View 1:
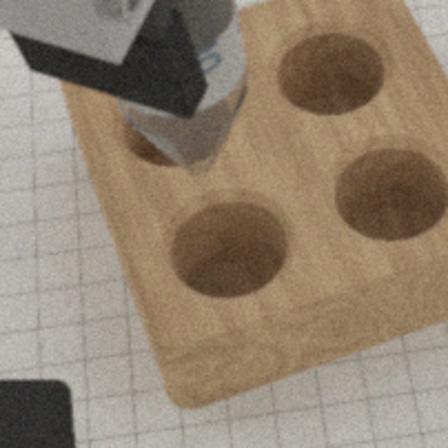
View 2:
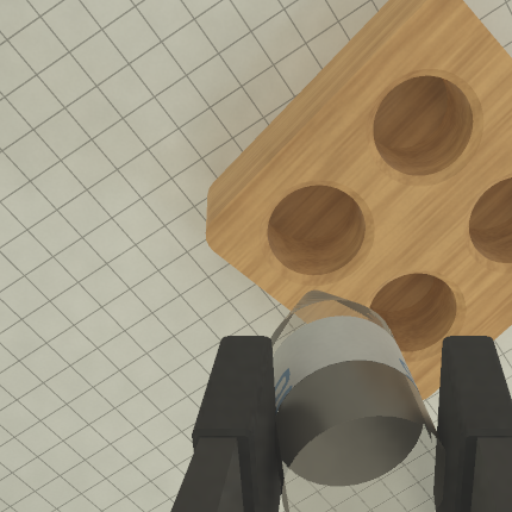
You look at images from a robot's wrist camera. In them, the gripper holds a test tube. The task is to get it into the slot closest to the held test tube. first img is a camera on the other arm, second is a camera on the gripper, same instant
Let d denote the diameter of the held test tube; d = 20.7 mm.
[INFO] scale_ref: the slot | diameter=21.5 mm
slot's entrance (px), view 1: (228, 243)
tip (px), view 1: (198, 162)
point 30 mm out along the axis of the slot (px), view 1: (208, 141)
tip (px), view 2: (314, 302)
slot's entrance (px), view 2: (317, 234)
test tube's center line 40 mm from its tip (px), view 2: (356, 446)
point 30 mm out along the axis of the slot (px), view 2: (337, 303)
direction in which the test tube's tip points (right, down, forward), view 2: [-0.19, -0.40, 0.90]
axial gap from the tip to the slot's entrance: 29 mm
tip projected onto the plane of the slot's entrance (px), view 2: (299, 236)
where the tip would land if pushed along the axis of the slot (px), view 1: (218, 260)
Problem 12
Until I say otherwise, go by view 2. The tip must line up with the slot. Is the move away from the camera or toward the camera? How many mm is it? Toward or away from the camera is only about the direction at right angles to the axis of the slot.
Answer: away, 1 mm
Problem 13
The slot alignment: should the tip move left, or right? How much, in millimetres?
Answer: right, 4 mm
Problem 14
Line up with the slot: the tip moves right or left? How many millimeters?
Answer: right, 4 mm
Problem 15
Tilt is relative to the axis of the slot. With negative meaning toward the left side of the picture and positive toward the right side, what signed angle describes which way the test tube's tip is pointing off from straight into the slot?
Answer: -2°
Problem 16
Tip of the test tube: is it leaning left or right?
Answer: Left.
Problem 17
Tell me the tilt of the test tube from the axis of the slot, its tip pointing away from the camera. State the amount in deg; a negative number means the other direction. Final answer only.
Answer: 1
